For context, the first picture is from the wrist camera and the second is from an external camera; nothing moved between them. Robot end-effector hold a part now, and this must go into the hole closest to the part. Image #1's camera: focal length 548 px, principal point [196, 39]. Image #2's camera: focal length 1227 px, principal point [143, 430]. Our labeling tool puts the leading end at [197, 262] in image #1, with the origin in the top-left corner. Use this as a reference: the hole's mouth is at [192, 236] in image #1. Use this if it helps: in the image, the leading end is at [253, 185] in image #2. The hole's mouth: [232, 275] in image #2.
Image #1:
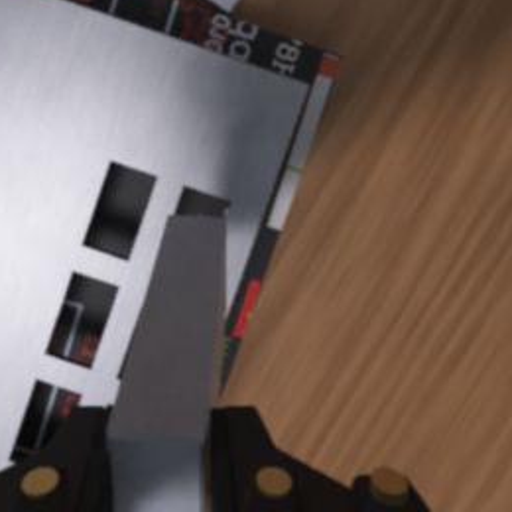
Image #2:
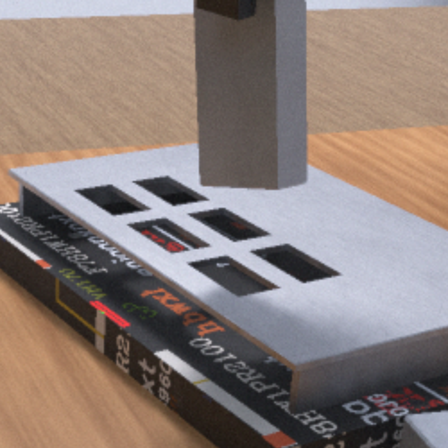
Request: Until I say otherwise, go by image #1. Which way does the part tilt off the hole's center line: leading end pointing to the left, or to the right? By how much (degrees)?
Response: Right, 5 degrees

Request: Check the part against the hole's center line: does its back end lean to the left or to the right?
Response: Left

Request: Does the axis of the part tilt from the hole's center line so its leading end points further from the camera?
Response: No

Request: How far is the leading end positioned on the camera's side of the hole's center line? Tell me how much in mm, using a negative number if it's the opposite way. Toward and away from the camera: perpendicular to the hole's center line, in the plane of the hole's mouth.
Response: 5.6

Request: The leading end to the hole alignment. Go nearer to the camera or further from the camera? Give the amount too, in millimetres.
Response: Further, 5.6 mm

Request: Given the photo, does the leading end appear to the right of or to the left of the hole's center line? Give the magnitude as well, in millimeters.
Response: Right, 1.7 mm

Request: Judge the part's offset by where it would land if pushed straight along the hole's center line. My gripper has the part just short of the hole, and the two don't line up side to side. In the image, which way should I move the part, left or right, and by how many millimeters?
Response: Left, 1.7 mm

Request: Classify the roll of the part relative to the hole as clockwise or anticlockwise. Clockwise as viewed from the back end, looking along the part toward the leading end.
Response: Anticlockwise

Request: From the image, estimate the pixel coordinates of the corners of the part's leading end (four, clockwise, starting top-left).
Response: [171, 215], [224, 218], [223, 307], [172, 304]

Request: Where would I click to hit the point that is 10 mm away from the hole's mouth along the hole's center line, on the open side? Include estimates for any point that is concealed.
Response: [191, 250]

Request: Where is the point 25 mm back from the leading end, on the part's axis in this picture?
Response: [184, 340]

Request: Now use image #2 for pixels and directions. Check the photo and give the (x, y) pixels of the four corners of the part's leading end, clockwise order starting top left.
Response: [203, 186], [230, 180], [303, 184], [277, 190]

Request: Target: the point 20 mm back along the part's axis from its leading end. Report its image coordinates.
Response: [251, 113]

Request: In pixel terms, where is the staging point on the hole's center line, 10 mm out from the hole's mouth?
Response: [235, 244]

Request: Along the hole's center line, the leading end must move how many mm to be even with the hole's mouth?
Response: 29.9 mm

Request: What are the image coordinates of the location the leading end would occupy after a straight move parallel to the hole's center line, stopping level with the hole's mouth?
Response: [243, 282]

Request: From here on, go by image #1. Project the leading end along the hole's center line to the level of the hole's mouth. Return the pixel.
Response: [198, 218]
